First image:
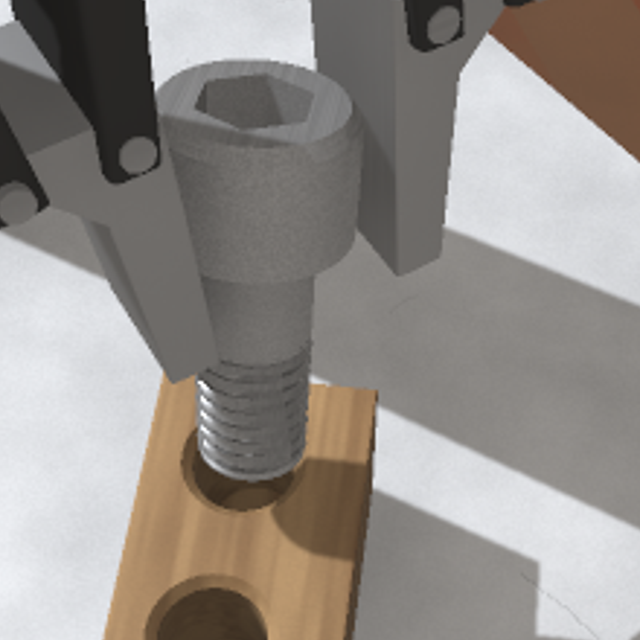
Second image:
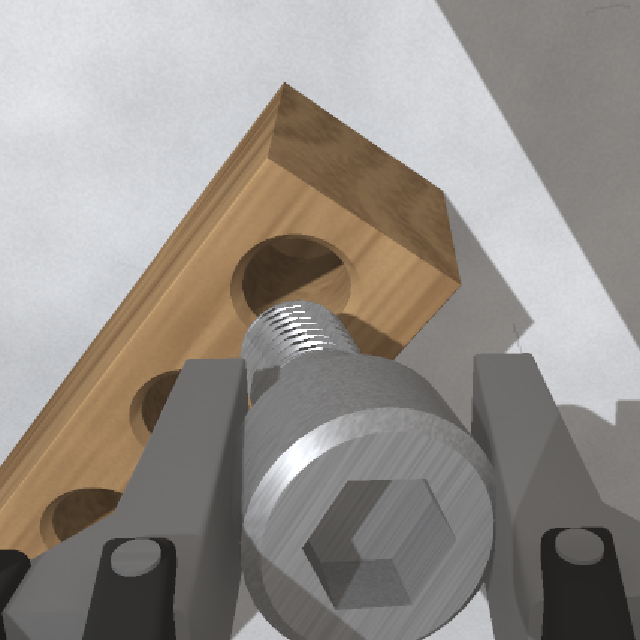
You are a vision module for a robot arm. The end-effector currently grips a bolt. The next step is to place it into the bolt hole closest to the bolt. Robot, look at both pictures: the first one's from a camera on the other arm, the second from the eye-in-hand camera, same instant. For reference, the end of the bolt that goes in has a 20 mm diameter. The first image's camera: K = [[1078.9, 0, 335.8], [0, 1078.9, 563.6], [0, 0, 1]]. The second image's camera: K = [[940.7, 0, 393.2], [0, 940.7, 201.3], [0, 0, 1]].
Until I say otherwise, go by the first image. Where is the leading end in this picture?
[252, 446]

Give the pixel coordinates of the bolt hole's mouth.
[243, 459]

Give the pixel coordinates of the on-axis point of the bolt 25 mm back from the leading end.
[253, 332]

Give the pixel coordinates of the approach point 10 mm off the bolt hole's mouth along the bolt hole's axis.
[239, 433]

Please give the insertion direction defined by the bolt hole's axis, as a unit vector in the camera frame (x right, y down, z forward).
[0.00, 0.40, 0.92]

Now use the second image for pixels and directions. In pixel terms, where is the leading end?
[295, 351]

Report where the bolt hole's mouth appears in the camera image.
[296, 292]

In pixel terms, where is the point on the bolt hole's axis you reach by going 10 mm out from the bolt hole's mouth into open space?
[292, 321]

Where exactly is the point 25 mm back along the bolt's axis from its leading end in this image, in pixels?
[319, 407]

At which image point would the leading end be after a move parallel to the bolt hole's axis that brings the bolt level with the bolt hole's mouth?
[298, 314]

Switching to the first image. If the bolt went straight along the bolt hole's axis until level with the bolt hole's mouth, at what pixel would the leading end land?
[256, 478]

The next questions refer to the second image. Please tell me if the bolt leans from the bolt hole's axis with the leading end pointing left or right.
left

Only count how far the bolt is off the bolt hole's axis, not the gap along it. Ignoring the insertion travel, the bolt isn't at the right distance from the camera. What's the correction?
Bring it closer to the camera.

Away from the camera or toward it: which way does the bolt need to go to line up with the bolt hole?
toward

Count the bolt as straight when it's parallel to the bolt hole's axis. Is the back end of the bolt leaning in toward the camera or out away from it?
toward

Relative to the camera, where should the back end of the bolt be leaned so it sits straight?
Away from the camera

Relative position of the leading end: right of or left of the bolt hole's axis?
right

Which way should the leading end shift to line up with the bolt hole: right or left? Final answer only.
left

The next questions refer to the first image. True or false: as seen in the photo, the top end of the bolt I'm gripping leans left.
False

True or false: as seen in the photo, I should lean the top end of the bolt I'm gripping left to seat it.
True

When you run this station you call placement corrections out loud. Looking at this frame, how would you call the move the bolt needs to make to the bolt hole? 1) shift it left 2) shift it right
1
